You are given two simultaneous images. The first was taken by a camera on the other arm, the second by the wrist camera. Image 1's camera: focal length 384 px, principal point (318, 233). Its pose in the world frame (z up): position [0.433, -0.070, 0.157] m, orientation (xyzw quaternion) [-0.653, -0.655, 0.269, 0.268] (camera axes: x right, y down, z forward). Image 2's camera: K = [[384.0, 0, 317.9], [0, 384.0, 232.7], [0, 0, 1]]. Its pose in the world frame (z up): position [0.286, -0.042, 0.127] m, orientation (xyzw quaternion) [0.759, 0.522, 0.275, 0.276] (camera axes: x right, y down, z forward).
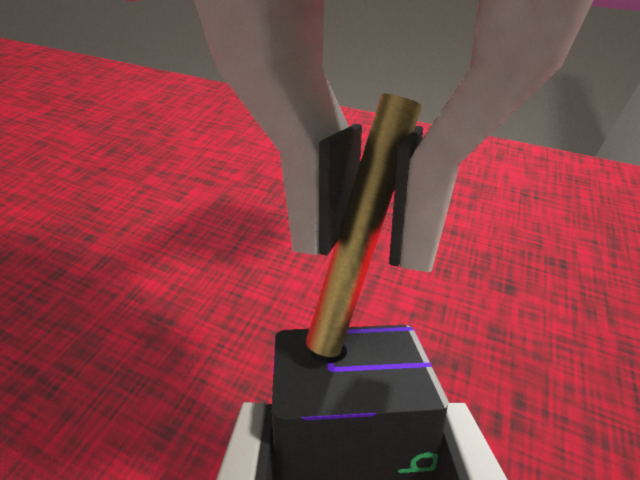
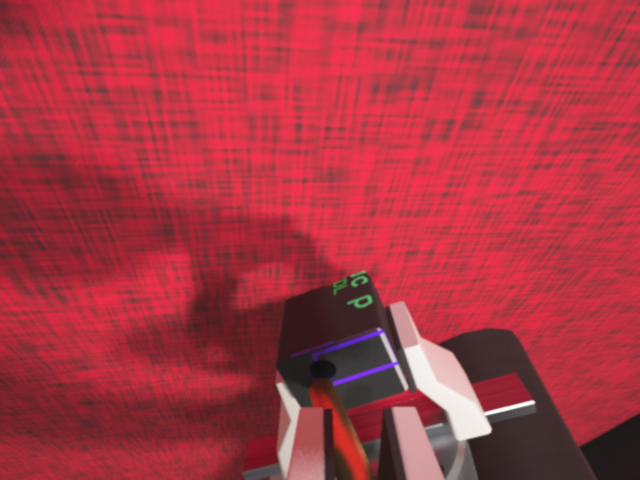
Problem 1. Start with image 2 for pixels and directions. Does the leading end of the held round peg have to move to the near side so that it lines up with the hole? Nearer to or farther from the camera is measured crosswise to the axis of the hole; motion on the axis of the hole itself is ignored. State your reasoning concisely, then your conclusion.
Image 2: tip at (322, 390), hole at (322, 370)
Image 1: tip at (323, 345), hole at (328, 350)
Let g be the gap along the axis, d the offset away from image 2's camera, and s the offset to the right in image 2
s ≈ -0.1 mm
In image 2 it looks 5.4 mm out along the axis: 0.69 g + 0.72 d = 5.4
In image 1 it looks 0.9 mm out along the axis: 0.77 g - 0.61 d - 0.18 s = 0.9
Solving: g = 4.0 mm, d = 3.6 mm
Answer: yes

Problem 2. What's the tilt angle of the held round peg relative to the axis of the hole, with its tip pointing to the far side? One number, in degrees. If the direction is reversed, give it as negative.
+13

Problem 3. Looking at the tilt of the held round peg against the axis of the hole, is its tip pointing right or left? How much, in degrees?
left, 12°
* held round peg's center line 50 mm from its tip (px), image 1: (399, 107)
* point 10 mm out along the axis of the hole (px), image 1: (329, 312)
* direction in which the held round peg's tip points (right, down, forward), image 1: [-0.27, 0.93, 0.23]
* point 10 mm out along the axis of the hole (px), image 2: (322, 397)
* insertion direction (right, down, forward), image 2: [0.00, -0.40, 0.91]
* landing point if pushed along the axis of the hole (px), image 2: (322, 380)
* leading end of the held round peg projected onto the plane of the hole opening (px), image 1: (323, 360)

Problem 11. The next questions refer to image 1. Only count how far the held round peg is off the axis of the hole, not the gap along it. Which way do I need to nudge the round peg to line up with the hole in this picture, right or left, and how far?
Right, 1.2 mm

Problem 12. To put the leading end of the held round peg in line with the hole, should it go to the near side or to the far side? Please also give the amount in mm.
far side, 3.4 mm

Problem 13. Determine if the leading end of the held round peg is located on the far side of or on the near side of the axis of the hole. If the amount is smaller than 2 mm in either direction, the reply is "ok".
near side
